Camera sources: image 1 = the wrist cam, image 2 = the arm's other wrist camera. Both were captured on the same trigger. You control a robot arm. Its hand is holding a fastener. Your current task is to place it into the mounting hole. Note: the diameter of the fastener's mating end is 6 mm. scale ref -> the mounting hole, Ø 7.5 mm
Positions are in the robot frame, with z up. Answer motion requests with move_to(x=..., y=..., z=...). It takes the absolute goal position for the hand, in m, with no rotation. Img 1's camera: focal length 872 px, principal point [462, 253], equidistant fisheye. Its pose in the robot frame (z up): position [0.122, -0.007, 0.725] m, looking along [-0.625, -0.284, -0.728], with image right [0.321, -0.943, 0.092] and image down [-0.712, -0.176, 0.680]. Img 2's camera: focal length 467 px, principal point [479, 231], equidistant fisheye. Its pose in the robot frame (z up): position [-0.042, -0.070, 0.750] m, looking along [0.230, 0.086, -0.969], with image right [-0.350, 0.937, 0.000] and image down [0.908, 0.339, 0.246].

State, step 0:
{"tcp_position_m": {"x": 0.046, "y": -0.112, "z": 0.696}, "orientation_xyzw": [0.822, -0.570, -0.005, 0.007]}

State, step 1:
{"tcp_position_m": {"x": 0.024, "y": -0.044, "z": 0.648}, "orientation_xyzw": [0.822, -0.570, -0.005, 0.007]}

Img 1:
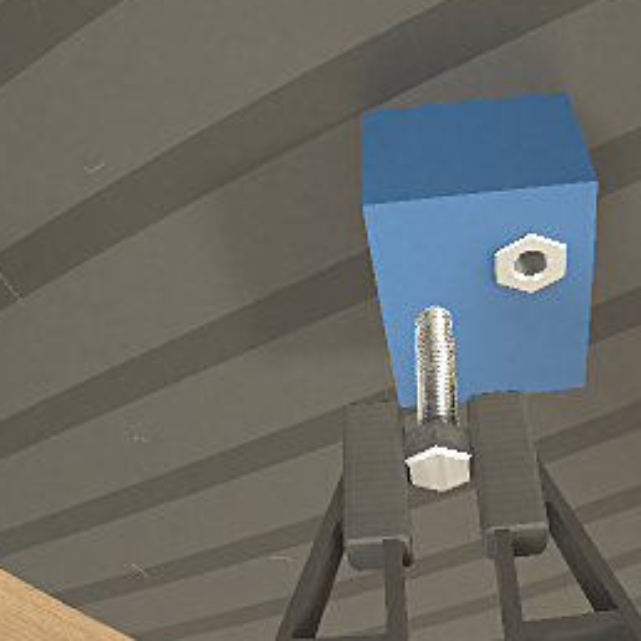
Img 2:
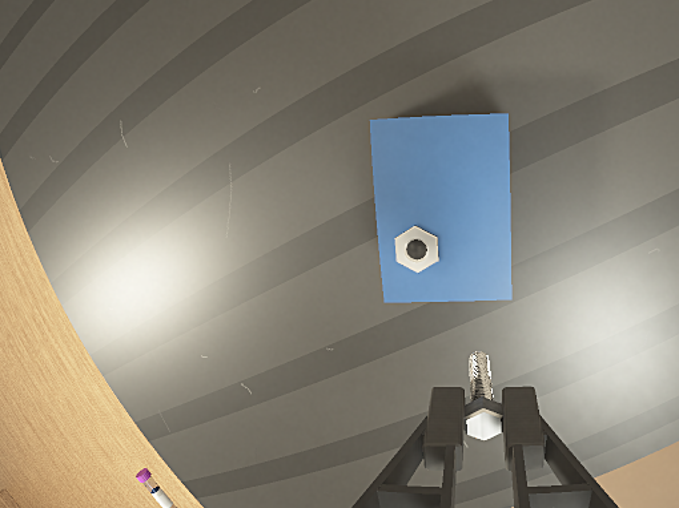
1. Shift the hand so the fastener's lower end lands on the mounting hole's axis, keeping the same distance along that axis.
move_to(x=0.010, y=-0.073, z=0.648)
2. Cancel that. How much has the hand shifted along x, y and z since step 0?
{"x": -0.022, "y": 0.068, "z": -0.048}
